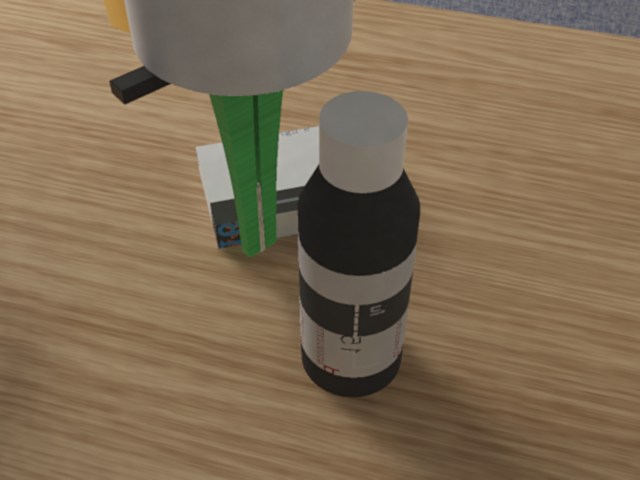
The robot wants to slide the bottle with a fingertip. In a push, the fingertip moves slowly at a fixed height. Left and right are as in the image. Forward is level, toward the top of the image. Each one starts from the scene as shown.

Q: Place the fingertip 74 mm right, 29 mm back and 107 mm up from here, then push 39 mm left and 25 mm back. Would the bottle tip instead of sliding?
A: Yes

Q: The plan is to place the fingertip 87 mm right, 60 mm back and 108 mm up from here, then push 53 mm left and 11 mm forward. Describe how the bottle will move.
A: It starts to tip over.
